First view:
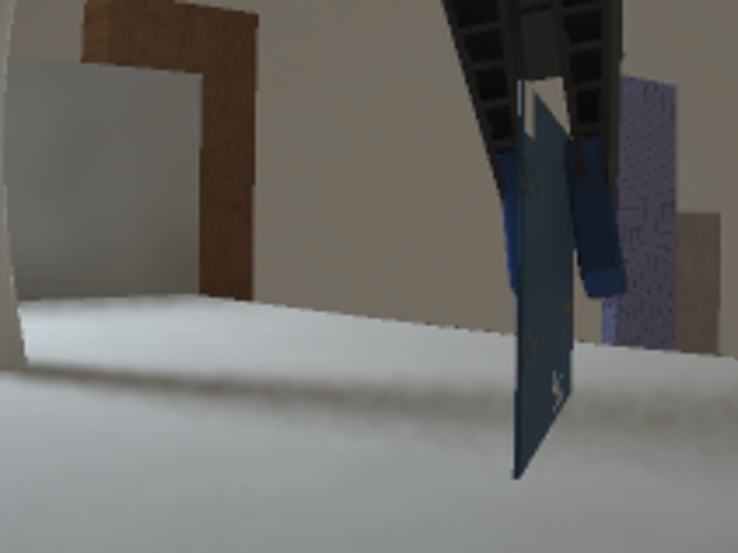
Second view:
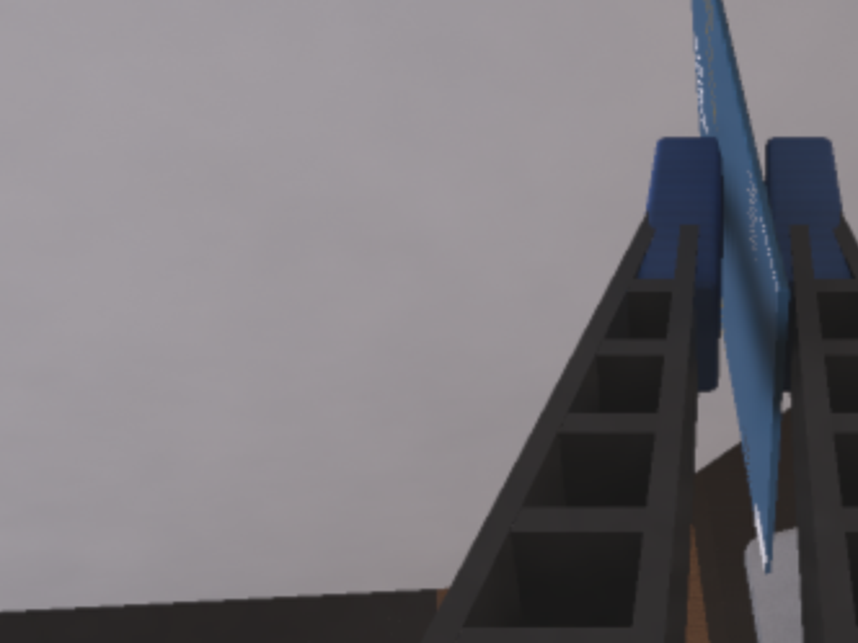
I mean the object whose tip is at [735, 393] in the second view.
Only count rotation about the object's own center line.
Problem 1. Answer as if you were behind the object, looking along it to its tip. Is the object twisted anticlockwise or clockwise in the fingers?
Anticlockwise
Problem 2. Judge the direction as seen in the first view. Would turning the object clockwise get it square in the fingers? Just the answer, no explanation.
No
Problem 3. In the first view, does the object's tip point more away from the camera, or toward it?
Toward
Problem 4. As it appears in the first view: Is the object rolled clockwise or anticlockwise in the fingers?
Clockwise
